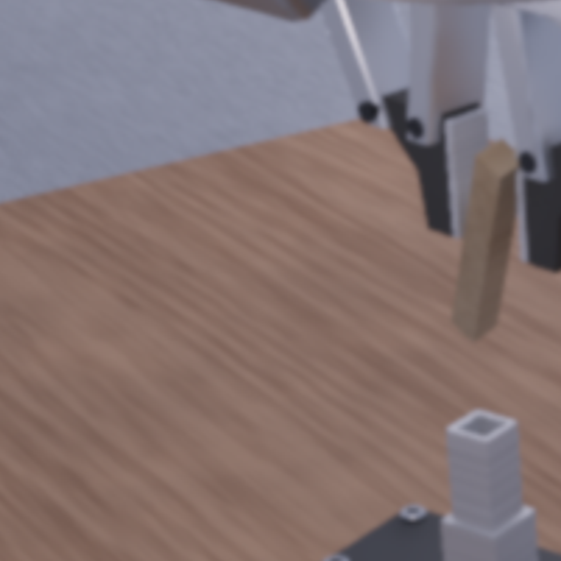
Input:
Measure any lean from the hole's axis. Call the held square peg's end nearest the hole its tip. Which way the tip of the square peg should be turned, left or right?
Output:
It should be turned to the right.

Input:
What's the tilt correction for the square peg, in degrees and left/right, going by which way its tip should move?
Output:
8° right

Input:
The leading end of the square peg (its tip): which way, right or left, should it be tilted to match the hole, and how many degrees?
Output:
Right, 8°

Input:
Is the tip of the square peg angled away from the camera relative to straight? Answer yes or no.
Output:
yes
